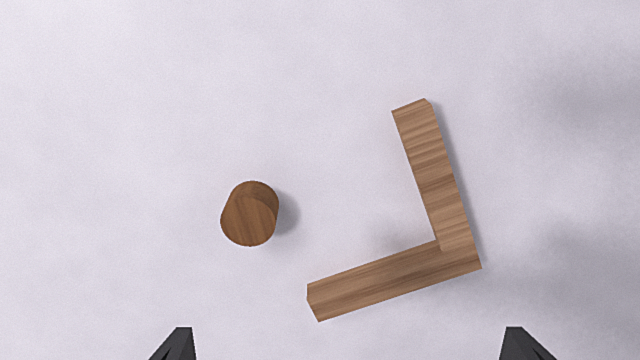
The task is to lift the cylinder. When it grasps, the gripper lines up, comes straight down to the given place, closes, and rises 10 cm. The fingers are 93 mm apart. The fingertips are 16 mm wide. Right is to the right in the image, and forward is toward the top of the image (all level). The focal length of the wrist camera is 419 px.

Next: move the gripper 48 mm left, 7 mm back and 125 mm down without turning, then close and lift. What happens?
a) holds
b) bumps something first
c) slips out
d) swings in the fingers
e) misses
a
